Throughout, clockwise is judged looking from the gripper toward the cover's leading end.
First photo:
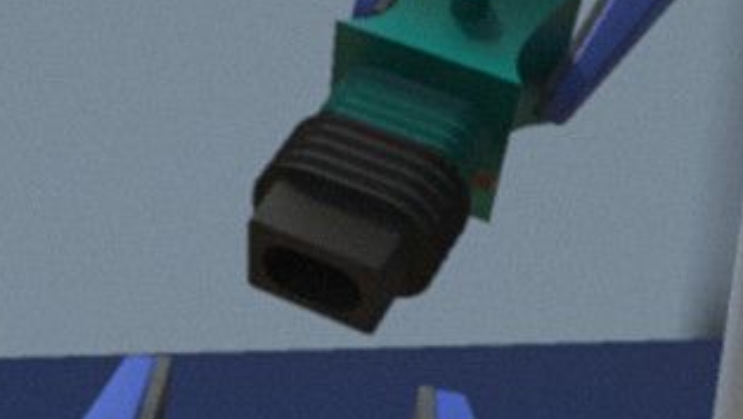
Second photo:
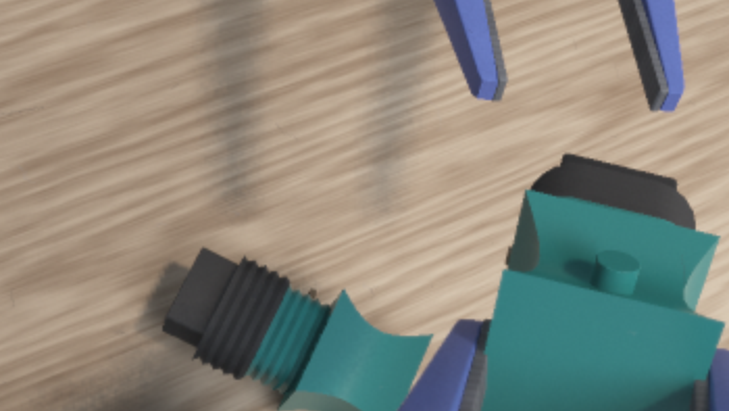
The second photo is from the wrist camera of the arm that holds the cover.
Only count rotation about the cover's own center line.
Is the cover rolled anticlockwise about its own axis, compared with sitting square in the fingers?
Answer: No
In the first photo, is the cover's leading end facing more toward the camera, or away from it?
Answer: Toward
